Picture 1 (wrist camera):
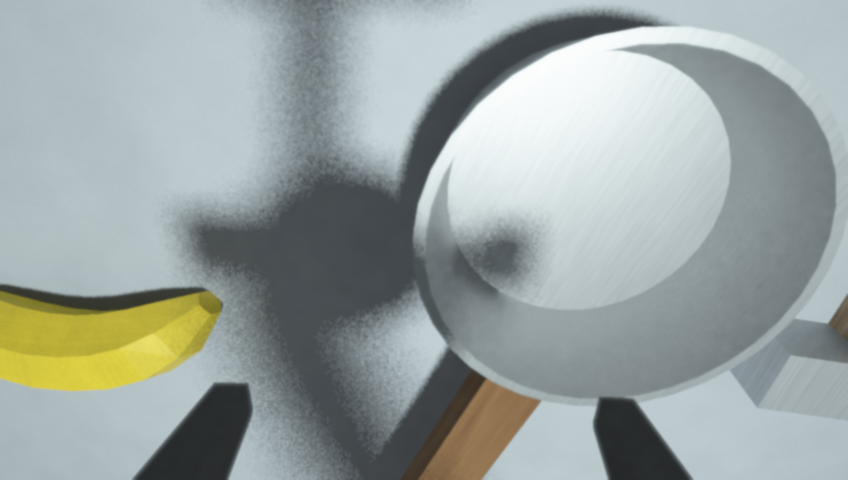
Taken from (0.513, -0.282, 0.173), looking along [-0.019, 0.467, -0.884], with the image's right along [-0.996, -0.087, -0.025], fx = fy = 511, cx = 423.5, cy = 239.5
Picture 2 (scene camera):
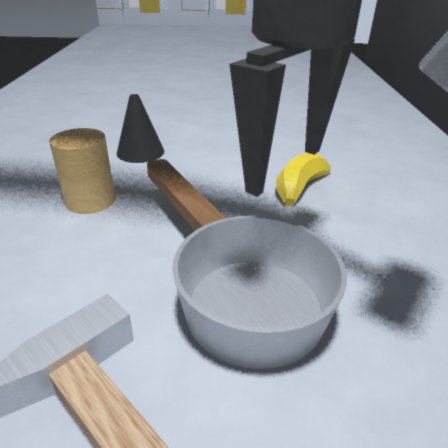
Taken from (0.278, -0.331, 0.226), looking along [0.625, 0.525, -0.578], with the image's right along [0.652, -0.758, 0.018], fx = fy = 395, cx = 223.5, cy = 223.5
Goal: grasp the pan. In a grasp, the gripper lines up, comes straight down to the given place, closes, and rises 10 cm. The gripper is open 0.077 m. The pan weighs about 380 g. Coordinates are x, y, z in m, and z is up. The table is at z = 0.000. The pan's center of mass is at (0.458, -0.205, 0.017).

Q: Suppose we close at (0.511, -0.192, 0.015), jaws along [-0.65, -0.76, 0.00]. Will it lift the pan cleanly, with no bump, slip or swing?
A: No.
